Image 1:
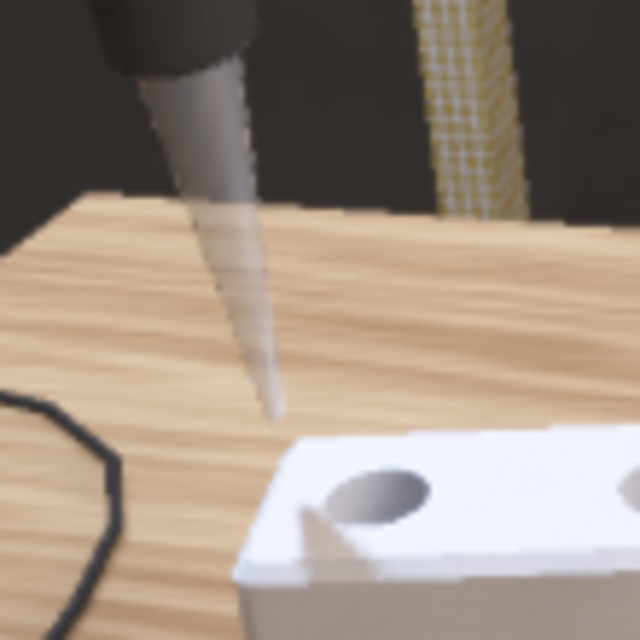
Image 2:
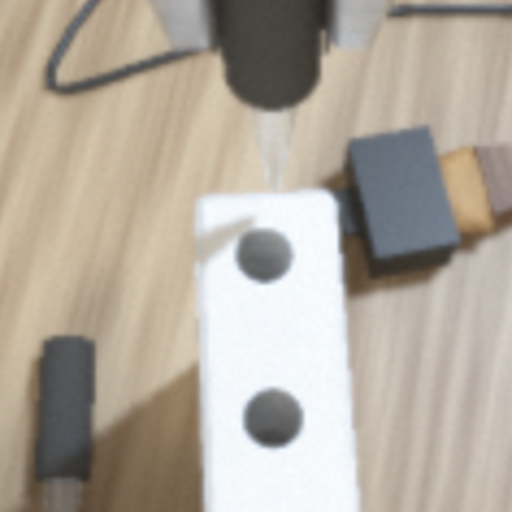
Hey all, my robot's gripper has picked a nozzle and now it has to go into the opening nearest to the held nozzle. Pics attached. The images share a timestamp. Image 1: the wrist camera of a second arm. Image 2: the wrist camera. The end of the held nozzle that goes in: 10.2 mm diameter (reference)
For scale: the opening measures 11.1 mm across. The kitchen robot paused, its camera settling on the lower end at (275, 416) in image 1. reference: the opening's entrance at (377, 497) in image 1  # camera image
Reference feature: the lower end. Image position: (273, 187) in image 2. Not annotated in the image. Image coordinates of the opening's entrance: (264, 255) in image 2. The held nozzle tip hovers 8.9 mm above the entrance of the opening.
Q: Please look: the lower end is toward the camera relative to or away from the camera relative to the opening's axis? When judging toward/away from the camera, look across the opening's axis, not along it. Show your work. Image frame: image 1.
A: Image 1: lower end at (275, 416), opening at (377, 497)
Image 2: lower end at (273, 187), opening at (264, 255)
Let g be the gap along the axis, d the offset away from image 1's camera, and s the offset to the right in image 1
s ≈ -9.0 mm
In image 1 it looks 10.0 mm out along the axis: 0.86 g + 0.51 d + 0.01 s = 10.0
In image 2 it looks 1.3 mm across the axis (right is positive): 0.93 d + 0.36 s = 1.3
Solving: g = 8.8 mm, d = 4.9 mm
=> Away

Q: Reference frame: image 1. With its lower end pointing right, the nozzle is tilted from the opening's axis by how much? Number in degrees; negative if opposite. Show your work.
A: Lower end at (275, 416)
30 mm back along its center line: (210, 154)
If it were straight, that would be at (233, 150)
The difference has a component of 23.3 px left
At about 10.39 px/mm, that's 23.3 / 10.39 = 2.2 mm
Its rear end leans asin(2.2 / 30) = 4° that way, so its lower end points right
=> +4

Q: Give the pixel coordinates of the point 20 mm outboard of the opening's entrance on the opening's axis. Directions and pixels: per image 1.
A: (352, 326)

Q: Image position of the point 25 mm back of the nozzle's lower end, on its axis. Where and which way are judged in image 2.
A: (273, 121)

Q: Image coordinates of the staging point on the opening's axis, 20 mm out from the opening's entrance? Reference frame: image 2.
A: (265, 218)

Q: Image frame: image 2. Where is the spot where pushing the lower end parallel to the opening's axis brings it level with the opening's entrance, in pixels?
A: (273, 204)

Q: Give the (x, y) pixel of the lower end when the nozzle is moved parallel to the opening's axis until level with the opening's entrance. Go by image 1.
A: (286, 490)

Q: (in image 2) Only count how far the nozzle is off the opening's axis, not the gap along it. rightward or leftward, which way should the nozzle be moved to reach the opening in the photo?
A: leftward

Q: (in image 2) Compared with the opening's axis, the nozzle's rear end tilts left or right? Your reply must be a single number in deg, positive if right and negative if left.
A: -1
